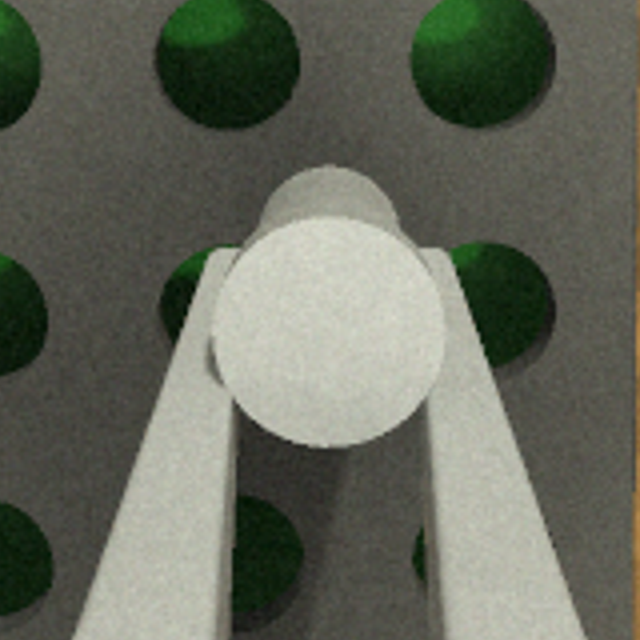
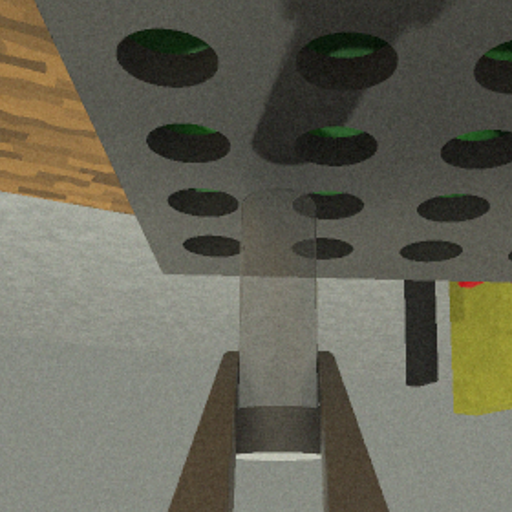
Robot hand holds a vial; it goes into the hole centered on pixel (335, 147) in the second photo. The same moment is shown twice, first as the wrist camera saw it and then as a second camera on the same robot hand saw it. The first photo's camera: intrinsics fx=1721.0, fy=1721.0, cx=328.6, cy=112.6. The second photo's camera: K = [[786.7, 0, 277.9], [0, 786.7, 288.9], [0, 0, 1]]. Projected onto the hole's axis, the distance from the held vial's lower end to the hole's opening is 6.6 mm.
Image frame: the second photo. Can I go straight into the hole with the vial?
No. Shift the vial 10.3 mm right and 9.3 mm towards the camera. Then slide it straight in.
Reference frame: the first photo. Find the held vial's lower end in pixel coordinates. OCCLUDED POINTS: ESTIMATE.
(329, 235)
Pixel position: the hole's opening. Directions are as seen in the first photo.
(230, 316)
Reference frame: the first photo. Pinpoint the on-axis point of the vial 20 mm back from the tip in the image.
(329, 269)
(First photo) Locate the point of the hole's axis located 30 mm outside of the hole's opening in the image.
(220, 388)
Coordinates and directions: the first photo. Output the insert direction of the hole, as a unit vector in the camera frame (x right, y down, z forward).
[-0.03, -0.09, 1.00]
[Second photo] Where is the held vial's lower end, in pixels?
(278, 201)
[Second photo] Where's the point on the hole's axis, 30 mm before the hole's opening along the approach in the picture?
(334, 308)
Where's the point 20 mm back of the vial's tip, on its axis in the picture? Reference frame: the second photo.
(278, 303)
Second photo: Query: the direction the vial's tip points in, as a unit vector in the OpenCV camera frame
[0.00, -0.96, 0.29]
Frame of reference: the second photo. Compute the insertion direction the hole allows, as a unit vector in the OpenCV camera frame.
[0.03, -0.95, 0.30]
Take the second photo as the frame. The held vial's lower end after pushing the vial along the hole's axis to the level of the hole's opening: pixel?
(279, 169)
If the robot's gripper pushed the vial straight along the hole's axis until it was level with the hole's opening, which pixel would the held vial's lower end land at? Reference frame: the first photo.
(327, 225)
